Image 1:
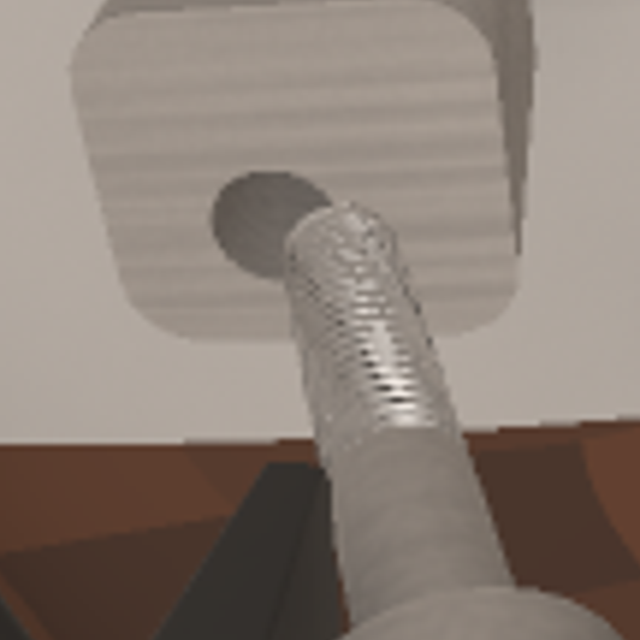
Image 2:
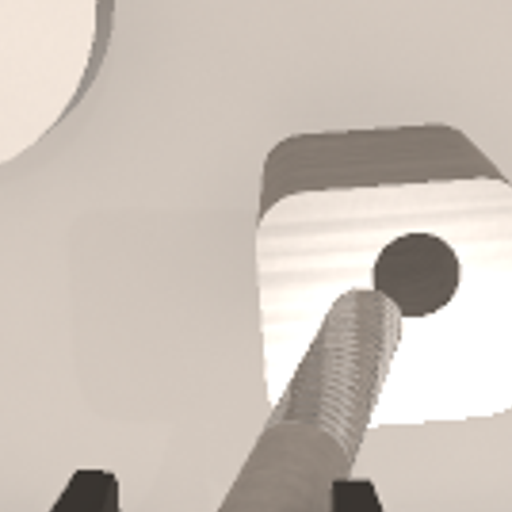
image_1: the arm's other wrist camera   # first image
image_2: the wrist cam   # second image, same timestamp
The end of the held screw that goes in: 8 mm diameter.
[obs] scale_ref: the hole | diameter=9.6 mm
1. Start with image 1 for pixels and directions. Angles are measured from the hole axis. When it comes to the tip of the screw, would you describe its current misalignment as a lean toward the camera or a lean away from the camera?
Away

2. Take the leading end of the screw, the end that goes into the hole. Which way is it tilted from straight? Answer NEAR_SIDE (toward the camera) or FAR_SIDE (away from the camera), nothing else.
FAR_SIDE

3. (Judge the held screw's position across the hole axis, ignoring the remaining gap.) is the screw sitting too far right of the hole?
yes

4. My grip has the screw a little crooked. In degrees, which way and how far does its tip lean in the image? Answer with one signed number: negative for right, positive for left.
13°

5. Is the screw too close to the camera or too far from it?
Too close

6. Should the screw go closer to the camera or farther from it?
Farther

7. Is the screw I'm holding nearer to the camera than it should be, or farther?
It's nearer than it should be.
